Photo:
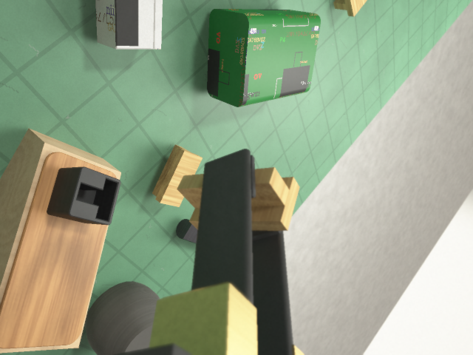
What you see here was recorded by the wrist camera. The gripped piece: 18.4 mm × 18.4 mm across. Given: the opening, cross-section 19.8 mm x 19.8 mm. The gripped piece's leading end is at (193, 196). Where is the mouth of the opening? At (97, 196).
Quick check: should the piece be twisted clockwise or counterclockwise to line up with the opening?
counterclockwise
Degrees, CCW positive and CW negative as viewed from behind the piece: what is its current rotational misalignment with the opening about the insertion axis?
-21°
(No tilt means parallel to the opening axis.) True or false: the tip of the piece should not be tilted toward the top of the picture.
False
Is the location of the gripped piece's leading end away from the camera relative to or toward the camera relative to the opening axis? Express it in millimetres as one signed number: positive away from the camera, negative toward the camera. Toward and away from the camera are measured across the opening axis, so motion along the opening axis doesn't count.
0
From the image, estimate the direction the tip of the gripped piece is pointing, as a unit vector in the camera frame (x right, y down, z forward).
[-0.83, 0.07, 0.55]
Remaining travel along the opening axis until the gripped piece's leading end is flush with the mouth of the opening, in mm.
61 mm
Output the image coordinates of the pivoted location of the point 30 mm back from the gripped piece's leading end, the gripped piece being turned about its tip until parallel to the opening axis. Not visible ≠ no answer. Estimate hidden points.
(259, 197)
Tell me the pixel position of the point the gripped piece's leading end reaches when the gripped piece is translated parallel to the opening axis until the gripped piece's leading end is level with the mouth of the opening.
(96, 195)
